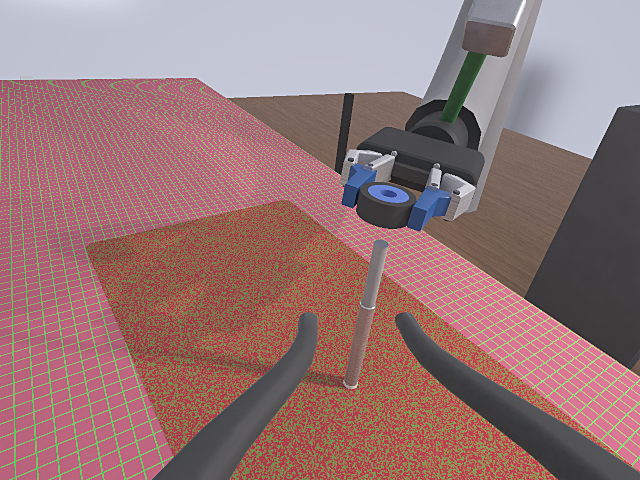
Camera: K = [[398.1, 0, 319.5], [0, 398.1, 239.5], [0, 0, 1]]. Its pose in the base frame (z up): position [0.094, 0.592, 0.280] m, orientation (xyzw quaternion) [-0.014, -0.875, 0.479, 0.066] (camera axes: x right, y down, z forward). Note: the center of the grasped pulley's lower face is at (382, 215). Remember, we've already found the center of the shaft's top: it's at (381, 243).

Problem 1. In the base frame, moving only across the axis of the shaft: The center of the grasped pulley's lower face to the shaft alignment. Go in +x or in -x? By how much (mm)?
0.5 mm +x
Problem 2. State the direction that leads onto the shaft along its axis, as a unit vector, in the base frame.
[0.00, 0.00, -1.00]
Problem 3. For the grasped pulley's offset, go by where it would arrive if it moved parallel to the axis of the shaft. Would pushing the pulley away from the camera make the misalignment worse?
Yes
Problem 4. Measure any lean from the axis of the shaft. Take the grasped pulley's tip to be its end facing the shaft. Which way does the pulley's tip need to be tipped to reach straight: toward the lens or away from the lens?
Away from the lens, by 2°.
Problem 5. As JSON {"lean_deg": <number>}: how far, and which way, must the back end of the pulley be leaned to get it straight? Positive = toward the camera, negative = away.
{"lean_deg": 2}
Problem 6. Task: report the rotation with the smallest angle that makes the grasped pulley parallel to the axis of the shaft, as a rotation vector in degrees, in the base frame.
[-1, 2, 0]
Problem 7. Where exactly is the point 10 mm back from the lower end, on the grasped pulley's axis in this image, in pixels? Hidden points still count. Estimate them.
(386, 202)
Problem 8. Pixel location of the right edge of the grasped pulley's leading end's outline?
(410, 222)
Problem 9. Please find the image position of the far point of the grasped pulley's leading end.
(385, 204)
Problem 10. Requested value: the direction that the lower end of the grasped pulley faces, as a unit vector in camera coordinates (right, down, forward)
[-0.14, 0.85, 0.51]
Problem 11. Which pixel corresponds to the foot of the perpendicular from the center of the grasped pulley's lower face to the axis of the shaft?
(385, 223)
